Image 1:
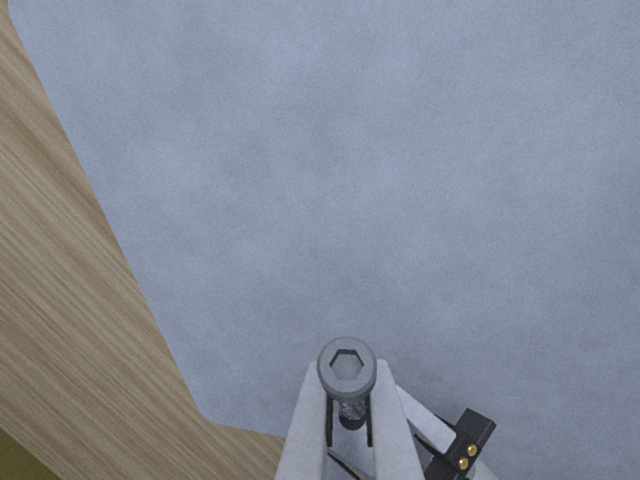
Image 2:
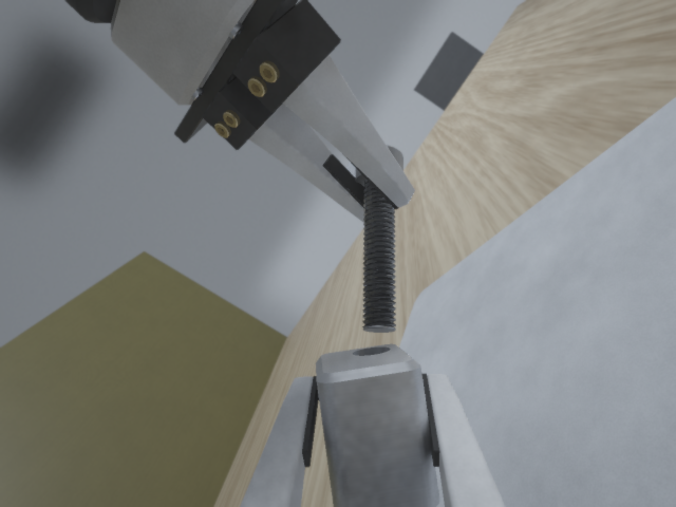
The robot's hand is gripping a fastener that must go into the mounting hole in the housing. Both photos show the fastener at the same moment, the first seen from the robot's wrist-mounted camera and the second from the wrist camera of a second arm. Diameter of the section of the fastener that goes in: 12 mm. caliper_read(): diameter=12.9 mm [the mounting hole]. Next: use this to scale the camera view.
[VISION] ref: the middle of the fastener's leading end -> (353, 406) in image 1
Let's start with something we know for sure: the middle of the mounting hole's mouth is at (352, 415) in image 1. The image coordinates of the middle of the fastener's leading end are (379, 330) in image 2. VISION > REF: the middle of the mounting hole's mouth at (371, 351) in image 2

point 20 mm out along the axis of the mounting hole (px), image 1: (357, 422)
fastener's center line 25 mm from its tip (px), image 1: (351, 394)
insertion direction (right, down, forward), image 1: [-0.03, 0.26, 0.96]
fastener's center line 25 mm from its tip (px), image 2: (379, 261)
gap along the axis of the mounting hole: 6 mm
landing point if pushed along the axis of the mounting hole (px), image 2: (381, 348)
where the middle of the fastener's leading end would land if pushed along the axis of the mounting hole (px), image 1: (352, 404)
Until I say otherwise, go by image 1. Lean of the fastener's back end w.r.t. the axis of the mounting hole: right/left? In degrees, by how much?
left, 7°
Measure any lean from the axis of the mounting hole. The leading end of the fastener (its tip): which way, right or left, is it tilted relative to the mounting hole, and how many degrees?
Right, 7°
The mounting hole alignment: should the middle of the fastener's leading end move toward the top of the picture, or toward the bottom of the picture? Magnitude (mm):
down, 5 mm
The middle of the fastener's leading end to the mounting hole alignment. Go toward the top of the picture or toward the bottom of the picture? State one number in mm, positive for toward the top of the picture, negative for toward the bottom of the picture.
-5
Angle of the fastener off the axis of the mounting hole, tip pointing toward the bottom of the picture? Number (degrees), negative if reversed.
+17
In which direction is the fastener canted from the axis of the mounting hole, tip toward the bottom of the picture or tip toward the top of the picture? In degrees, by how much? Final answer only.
down, 17°
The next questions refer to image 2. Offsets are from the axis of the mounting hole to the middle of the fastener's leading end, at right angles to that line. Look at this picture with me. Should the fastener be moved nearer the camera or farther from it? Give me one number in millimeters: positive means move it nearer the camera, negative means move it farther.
+3 mm
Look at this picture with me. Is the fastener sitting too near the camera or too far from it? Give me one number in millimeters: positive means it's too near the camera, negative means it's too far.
-3 mm
